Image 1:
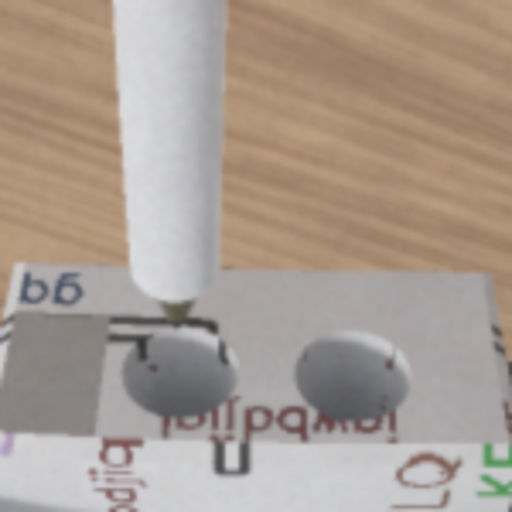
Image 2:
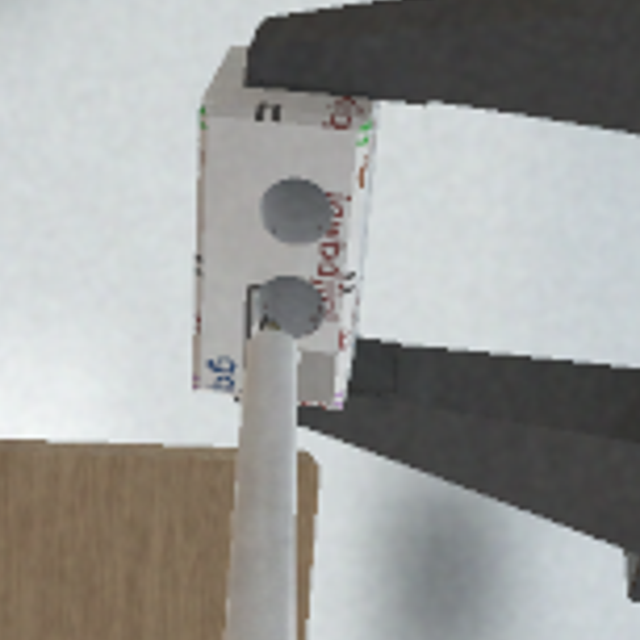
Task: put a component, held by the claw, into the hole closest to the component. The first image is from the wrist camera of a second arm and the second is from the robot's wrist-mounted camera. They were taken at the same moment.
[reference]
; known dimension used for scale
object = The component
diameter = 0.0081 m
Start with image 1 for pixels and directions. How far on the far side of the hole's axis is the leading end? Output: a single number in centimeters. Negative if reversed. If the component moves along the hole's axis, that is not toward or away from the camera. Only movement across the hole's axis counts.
0.21

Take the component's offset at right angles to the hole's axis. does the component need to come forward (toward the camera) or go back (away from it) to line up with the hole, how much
forward, 2.1 mm

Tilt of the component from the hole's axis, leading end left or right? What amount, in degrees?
1 degree left

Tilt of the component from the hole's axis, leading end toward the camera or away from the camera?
Away

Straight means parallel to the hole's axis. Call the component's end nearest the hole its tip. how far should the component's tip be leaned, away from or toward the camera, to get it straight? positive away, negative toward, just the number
-7°
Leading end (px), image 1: (177, 325)
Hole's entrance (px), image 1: (180, 371)
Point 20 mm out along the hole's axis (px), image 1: (173, 227)
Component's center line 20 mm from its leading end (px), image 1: (173, 192)
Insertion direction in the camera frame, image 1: [-0.03, 0.77, 0.64]
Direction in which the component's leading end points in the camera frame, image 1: [-0.05, 0.69, 0.73]
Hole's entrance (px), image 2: (289, 307)
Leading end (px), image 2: (272, 321)
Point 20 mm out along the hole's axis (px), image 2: (271, 371)
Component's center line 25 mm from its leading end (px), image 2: (269, 405)
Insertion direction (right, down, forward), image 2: [0.14, -0.66, 0.74]
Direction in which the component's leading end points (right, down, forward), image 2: [0.01, -0.65, 0.76]
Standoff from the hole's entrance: 0.46 cm
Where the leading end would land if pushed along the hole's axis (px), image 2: (277, 307)
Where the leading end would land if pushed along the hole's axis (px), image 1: (178, 355)

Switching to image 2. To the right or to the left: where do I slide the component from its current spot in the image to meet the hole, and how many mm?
To the right, 2.0 mm

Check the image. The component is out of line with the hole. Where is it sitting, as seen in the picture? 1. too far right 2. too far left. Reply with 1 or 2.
2

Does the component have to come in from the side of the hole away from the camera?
Yes

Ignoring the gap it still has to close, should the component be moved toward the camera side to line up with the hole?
Yes
